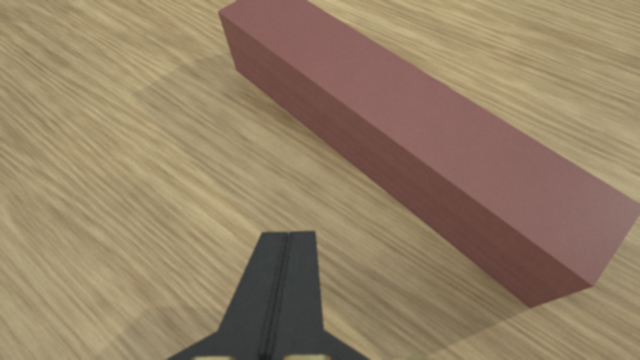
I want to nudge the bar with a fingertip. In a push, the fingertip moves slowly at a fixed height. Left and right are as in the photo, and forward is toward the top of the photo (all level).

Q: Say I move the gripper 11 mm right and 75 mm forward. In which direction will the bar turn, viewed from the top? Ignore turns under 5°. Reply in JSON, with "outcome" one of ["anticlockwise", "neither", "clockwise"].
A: {"outcome": "clockwise"}

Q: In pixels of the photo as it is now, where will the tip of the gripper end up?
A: [328, 47]

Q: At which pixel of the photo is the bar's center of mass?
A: [382, 119]

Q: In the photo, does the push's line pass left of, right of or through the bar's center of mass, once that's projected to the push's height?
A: Left of it

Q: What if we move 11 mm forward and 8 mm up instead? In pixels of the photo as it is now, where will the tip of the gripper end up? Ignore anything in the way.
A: [288, 197]

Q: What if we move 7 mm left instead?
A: [262, 252]

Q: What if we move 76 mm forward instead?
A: [298, 47]

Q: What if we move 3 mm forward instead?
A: [290, 243]
